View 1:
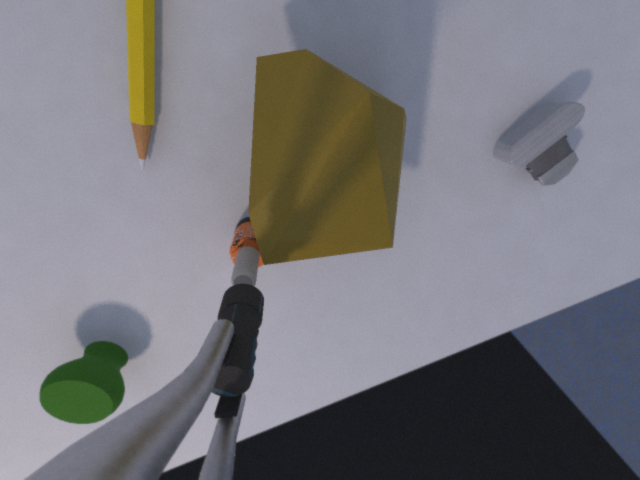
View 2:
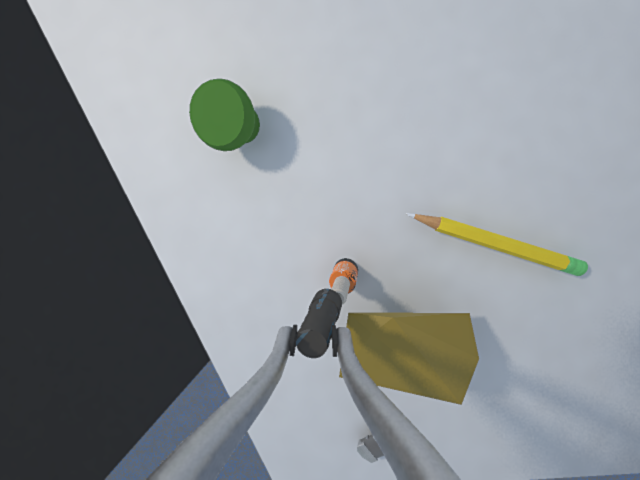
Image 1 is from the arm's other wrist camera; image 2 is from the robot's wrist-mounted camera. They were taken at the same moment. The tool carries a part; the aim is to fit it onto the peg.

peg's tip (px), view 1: (243, 282)
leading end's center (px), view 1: (243, 299)
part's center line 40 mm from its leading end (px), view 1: (228, 380)
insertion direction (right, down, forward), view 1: [-0.10, -0.46, 0.88]
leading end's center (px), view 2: (327, 301)
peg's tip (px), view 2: (337, 298)
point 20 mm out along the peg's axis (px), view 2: (332, 315)
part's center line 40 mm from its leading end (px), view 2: (311, 343)
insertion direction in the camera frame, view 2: [0.20, -0.24, 0.95]
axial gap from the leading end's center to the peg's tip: 5 mm
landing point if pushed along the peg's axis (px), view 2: (329, 297)
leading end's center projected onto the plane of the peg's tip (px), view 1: (245, 292)

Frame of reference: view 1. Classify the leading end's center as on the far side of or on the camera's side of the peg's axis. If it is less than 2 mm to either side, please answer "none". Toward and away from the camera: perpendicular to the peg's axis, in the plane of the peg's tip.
far side

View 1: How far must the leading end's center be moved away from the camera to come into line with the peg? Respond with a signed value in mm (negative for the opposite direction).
-5

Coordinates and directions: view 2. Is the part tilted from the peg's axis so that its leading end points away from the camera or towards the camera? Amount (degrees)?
away, 1°

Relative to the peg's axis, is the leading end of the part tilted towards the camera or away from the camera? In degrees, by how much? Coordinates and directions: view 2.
away, 1°
